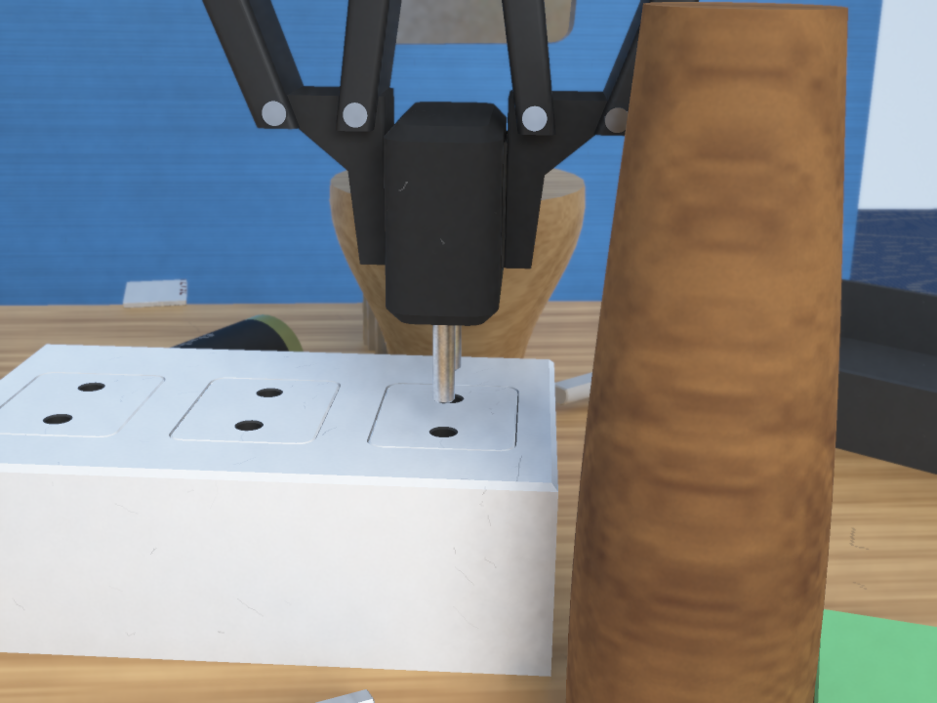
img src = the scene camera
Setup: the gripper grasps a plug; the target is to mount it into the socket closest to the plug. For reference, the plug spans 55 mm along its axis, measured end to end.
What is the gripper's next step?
It's lined up and straight, so guide it straight in.
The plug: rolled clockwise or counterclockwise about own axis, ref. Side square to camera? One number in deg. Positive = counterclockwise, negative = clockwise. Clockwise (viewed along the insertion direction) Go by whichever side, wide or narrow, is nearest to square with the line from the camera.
-4
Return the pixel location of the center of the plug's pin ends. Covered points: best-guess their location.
[447, 384]
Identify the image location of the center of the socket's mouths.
[447, 414]
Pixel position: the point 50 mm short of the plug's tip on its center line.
[448, 141]
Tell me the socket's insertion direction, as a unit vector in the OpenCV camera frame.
[-0.01, 0.95, 0.32]
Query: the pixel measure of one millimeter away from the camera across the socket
1.8
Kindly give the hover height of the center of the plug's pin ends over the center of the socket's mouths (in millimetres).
6.9 mm
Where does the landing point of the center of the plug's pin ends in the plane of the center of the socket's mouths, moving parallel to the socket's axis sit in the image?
[447, 415]
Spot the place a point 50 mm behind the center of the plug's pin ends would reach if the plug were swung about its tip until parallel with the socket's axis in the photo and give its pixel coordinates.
[448, 141]
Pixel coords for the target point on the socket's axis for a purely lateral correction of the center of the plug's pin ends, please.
[447, 383]
